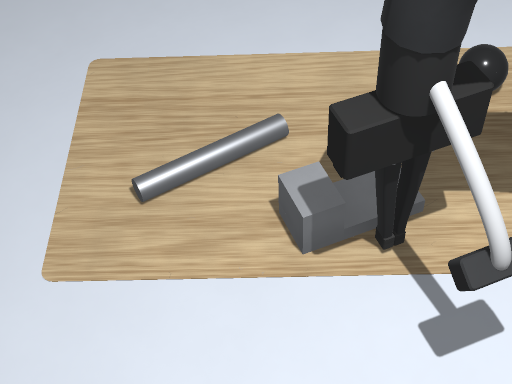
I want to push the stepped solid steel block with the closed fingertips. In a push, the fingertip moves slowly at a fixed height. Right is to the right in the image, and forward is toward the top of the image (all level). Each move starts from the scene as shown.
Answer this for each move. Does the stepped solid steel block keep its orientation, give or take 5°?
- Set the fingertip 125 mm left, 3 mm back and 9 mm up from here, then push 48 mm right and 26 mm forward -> Yes.
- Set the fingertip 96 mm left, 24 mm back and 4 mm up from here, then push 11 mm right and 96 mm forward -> No.
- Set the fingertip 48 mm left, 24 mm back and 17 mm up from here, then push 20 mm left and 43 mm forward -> No.
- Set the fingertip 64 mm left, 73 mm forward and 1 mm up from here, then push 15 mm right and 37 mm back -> Yes.
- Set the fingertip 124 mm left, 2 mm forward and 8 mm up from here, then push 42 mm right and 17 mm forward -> Yes.
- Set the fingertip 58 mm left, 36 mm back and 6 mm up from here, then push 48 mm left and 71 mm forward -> No.
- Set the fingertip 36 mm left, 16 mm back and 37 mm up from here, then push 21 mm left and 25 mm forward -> No.
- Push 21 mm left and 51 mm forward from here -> No.
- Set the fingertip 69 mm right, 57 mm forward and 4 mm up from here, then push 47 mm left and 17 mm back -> Yes.
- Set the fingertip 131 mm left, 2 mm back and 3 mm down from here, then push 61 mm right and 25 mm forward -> Yes.
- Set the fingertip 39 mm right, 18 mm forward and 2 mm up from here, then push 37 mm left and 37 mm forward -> No.
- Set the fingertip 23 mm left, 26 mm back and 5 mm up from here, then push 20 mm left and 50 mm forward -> Yes.
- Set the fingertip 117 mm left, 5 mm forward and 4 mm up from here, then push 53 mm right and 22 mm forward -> Yes.
